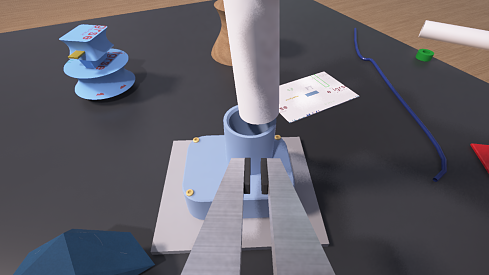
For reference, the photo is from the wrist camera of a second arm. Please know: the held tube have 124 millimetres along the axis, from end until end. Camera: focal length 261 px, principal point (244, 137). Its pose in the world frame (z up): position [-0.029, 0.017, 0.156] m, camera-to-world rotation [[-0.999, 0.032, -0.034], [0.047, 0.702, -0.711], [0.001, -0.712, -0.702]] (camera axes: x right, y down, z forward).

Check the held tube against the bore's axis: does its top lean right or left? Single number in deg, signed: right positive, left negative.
-5.4
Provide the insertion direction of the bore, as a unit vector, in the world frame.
[0.00, 0.00, -1.00]
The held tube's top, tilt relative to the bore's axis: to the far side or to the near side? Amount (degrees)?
Near side, 1.1°
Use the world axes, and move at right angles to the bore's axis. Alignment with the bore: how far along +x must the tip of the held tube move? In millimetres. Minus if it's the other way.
5.0
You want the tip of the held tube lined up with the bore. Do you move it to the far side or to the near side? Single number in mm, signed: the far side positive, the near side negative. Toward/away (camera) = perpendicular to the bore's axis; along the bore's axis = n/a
0.1
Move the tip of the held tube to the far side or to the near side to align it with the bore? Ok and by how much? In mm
Far side, 0.1 mm
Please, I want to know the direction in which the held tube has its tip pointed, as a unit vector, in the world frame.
[-0.10, -0.01, -1.00]
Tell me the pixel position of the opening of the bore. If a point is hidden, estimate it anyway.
(249, 119)
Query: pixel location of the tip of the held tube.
(259, 110)
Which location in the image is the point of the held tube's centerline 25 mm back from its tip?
(256, 71)
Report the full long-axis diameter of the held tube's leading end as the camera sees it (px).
40 px
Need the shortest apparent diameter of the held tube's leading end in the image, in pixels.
26 px
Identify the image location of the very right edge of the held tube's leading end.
(279, 110)
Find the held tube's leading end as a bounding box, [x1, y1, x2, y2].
[239, 98, 279, 124]
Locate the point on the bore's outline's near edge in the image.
(249, 133)
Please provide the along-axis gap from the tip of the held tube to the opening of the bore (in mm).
6.5 mm
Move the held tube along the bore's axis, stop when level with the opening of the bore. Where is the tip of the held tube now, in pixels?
(258, 119)
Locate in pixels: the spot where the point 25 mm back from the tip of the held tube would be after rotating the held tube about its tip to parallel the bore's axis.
(261, 70)
